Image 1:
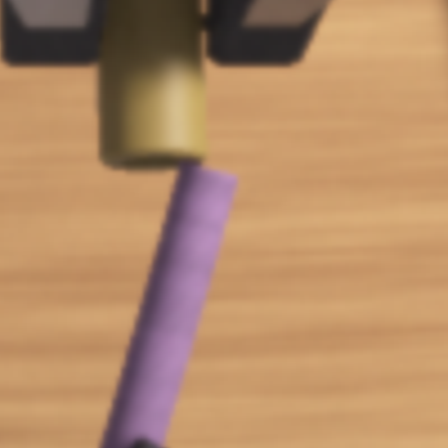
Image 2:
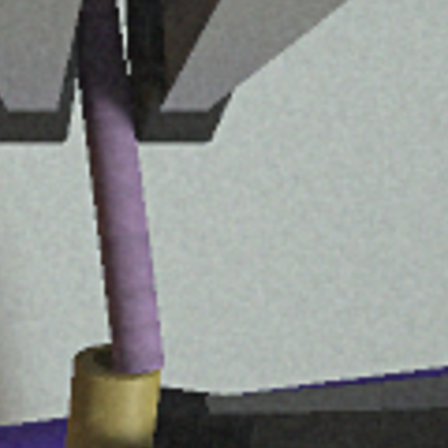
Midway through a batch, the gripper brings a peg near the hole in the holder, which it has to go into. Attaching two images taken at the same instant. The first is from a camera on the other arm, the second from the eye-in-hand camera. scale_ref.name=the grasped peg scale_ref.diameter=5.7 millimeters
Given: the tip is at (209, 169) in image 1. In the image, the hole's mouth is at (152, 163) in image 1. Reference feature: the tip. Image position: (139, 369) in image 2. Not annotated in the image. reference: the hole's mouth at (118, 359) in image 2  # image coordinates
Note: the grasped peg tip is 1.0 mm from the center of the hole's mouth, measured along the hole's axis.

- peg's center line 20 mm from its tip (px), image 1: (151, 377)
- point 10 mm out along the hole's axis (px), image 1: (155, 269)
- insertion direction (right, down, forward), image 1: [0.00, -0.95, 0.32]
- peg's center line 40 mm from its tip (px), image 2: (94, 16)
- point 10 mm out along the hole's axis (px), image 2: (126, 278)
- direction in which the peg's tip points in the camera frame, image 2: [0.12, 0.98, -0.14]
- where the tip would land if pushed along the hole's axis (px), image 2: (138, 377)
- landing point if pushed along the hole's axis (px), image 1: (208, 158)

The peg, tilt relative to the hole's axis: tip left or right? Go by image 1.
right

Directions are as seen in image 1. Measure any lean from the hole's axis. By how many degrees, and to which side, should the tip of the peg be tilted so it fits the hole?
17° to the left

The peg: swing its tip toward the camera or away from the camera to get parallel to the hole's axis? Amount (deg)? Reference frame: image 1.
away, 9°

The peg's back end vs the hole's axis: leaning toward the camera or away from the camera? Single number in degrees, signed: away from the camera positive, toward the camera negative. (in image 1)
9

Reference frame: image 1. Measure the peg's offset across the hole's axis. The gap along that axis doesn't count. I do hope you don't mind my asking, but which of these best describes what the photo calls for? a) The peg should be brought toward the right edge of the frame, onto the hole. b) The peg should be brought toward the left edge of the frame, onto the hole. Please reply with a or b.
b

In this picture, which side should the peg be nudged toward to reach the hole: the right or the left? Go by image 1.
It should be nudged toward the left.

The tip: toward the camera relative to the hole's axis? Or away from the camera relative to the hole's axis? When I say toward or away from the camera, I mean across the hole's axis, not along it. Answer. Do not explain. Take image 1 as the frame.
toward
